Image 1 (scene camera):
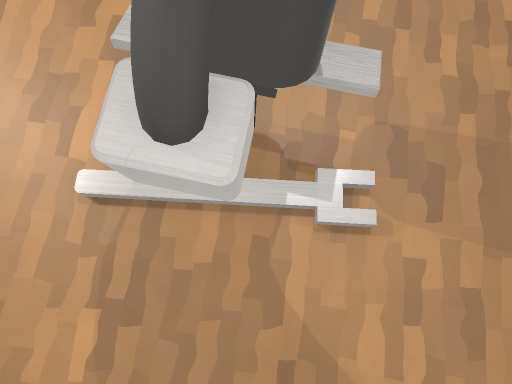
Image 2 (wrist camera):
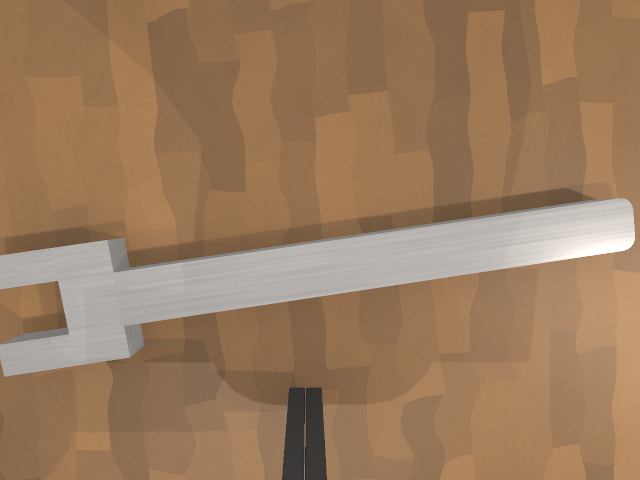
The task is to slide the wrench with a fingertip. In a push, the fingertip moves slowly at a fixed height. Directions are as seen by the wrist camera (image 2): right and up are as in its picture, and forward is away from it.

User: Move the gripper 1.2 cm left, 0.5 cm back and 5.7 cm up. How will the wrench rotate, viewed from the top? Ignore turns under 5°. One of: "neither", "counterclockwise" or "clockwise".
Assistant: clockwise
